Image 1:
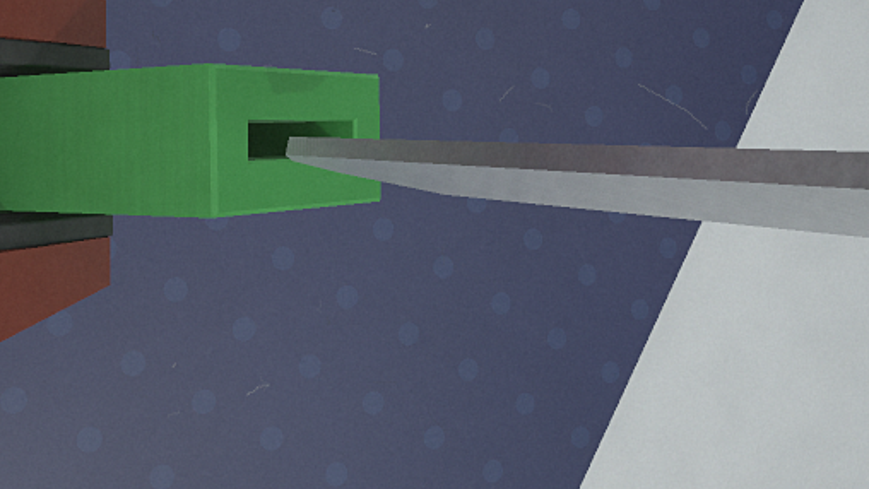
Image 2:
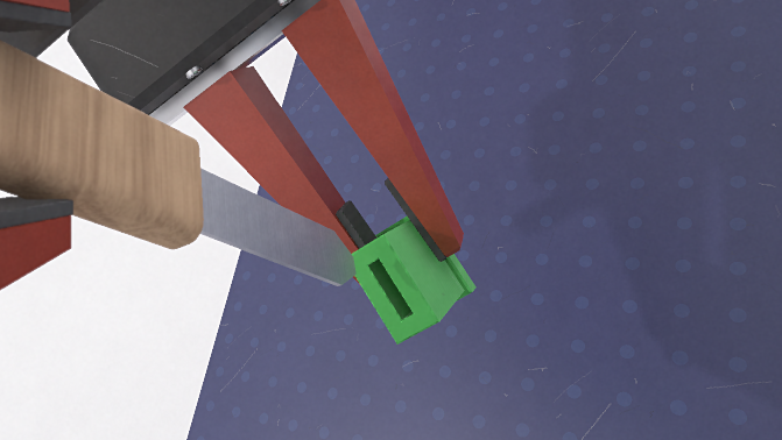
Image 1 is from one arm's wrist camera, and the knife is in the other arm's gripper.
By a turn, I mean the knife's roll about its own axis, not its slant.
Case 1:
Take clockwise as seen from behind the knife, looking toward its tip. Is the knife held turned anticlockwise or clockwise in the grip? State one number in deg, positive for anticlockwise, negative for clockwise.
23.1
